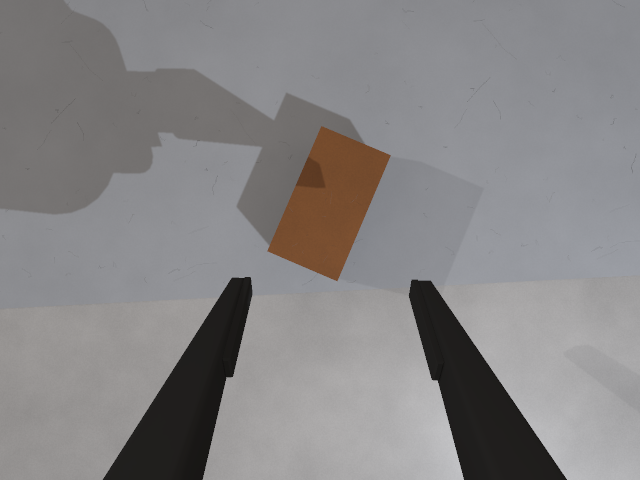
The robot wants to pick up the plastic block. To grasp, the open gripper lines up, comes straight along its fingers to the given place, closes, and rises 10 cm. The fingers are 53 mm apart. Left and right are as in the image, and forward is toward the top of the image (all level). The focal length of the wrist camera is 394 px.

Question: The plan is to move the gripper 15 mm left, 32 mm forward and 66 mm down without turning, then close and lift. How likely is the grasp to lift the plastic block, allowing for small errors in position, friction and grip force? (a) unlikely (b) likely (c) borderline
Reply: a

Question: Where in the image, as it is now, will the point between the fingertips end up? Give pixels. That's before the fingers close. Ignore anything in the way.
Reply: (296, 213)
